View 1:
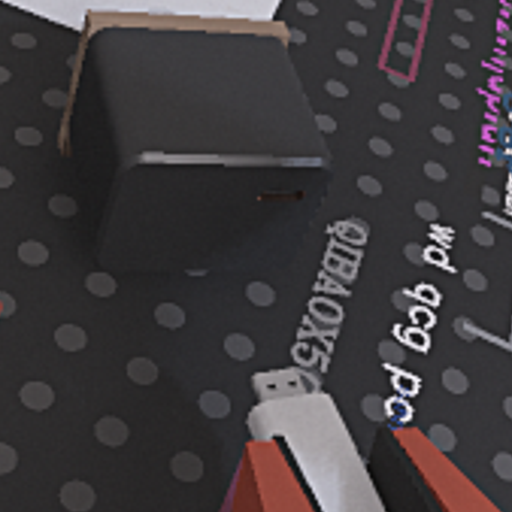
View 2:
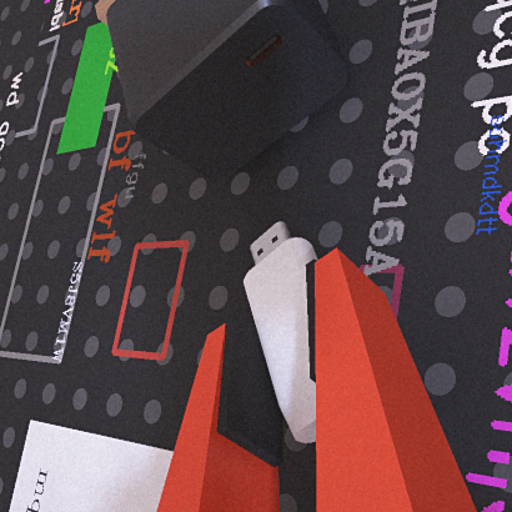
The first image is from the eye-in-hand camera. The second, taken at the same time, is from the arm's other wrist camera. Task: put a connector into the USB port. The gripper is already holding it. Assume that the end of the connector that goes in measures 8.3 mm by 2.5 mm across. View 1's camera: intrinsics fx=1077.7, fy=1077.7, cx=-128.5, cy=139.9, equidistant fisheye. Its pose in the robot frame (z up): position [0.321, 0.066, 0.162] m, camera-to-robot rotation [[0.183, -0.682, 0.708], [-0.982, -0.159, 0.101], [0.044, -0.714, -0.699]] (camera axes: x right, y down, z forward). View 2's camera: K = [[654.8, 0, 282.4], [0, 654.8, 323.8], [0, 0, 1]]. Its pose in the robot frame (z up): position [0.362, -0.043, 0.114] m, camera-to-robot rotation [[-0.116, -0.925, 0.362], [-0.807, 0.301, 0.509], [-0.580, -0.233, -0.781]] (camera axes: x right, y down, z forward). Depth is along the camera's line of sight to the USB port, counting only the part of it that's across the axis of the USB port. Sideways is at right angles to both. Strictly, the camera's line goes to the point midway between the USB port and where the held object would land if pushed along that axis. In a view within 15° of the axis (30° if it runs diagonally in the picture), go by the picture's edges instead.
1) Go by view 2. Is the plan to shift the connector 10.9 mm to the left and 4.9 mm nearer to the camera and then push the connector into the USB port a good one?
Not yet. That move goes the wrong way. Tilt the connector's back end 10° further from the camera, pivoting on its leading end. Turn it 3° clockwise, as seen from its back end. Shift the connector 10.9 mm to the right and 4.9 mm nearer to the camera. Then slide it straight in.
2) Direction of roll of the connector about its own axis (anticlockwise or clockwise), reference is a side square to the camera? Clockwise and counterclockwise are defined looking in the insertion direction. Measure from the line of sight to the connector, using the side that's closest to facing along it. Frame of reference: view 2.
anticlockwise
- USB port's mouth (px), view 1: (282, 196)
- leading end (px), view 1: (272, 375)
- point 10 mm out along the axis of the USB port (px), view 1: (296, 237)
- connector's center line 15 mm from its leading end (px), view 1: (306, 448)
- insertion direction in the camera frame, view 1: [0.00, -0.70, 0.71]
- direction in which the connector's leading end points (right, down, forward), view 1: [-0.10, -0.59, 0.80]
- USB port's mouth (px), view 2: (264, 50)
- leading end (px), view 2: (267, 235)
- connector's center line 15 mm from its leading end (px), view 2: (288, 297)
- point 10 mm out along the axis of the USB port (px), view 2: (277, 85)
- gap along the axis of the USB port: 38.9 mm
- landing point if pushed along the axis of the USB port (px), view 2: (220, 87)
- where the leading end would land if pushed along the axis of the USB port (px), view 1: (222, 194)
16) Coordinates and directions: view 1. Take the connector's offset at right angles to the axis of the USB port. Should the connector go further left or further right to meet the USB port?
right
